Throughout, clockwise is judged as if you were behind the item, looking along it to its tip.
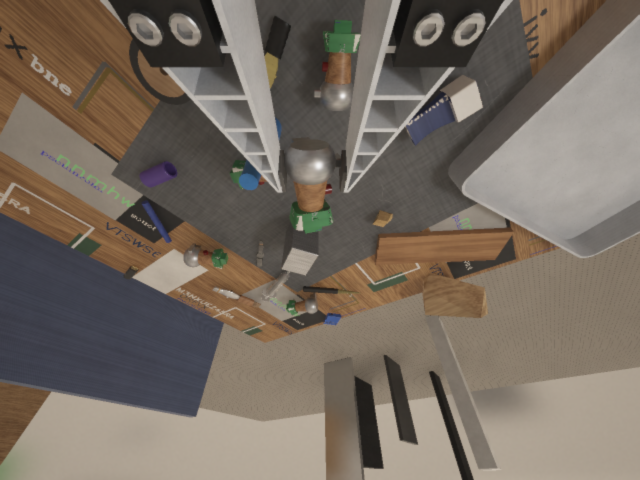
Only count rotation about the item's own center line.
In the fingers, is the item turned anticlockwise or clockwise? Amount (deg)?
Anticlockwise, 18.1 degrees

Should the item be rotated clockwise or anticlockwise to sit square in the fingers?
Clockwise
